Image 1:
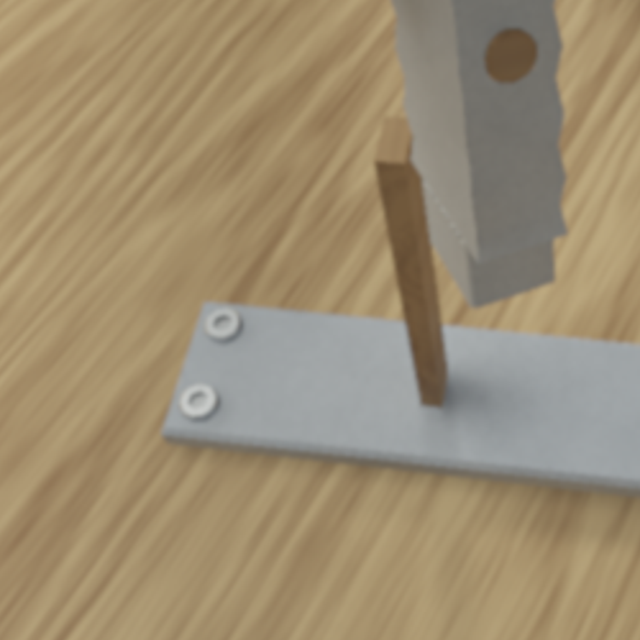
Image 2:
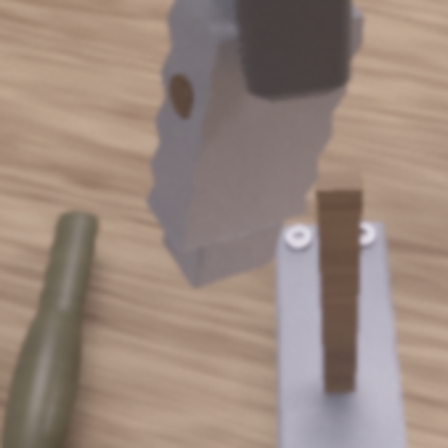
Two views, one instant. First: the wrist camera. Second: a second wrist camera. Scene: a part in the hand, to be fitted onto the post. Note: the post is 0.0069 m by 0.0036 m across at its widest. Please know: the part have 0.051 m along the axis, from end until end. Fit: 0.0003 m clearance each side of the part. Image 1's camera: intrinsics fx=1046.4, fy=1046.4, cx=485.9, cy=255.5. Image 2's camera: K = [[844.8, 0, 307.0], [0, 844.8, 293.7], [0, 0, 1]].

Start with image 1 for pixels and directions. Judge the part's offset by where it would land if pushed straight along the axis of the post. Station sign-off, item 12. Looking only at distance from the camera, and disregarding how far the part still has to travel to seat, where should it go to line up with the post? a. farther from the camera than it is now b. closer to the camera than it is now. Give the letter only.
a
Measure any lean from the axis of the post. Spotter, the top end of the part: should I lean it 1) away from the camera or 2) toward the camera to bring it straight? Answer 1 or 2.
2
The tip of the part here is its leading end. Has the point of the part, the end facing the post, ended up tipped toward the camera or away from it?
Toward the camera
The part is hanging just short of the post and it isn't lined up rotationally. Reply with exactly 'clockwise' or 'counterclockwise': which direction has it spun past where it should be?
counterclockwise
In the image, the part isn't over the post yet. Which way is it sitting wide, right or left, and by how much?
Right, 9.1 mm
